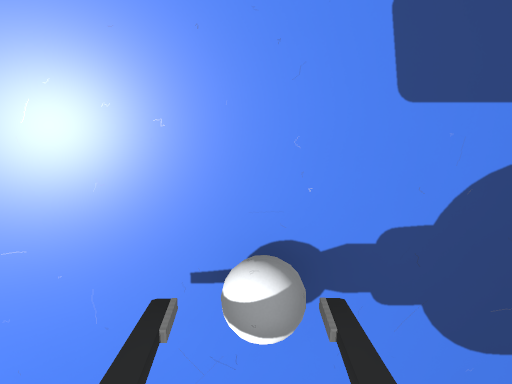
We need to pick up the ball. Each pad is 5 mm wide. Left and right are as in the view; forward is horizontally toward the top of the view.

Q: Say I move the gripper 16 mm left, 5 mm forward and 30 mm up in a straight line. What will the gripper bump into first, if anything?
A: Nothing
